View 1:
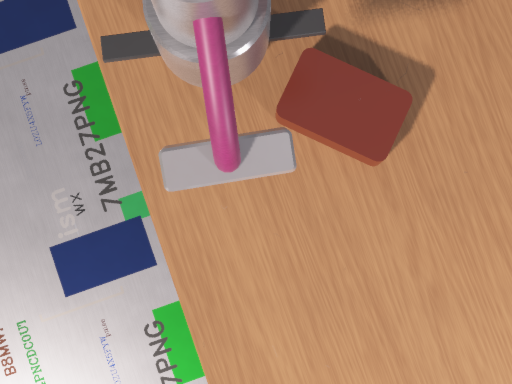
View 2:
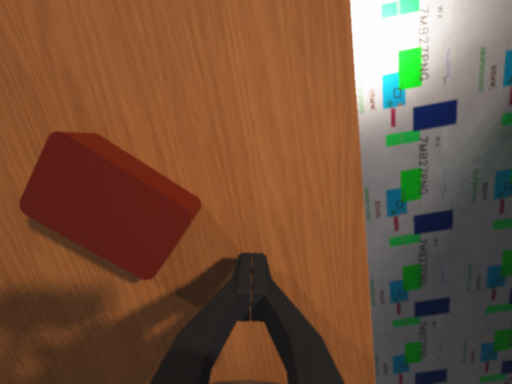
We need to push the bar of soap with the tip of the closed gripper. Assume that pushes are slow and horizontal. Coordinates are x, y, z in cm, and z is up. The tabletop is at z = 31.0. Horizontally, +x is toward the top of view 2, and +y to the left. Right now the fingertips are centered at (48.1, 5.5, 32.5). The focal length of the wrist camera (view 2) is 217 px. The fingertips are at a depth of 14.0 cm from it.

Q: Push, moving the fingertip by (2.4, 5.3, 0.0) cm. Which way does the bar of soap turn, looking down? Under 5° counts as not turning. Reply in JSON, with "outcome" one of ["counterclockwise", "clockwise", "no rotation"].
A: {"outcome": "no rotation"}

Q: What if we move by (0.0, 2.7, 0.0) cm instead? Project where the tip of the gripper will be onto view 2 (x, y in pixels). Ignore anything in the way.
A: (210, 264)

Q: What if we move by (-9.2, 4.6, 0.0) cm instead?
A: (191, 373)

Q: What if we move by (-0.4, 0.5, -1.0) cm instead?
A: (245, 261)
